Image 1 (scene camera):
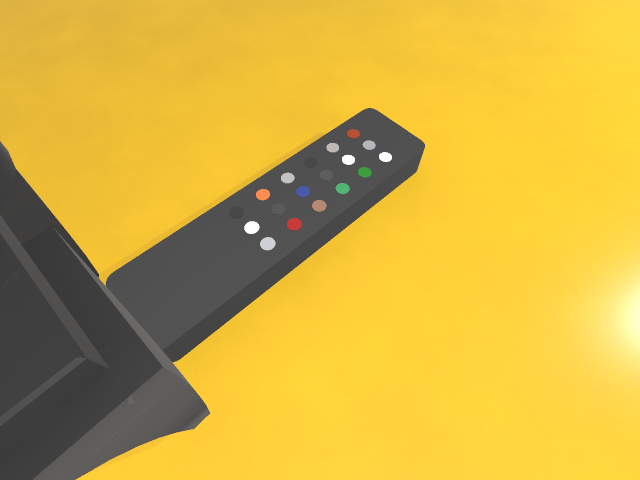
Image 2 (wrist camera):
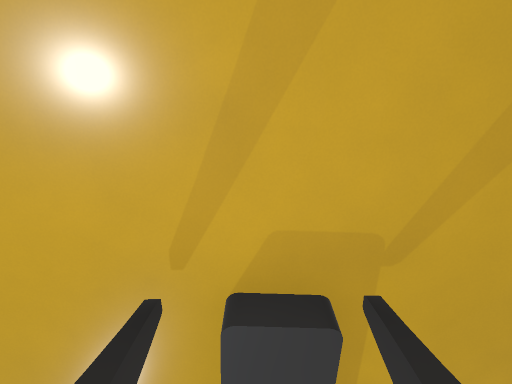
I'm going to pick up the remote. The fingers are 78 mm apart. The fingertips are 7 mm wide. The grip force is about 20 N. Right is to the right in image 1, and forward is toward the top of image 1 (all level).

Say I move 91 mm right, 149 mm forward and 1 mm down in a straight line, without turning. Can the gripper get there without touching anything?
No.
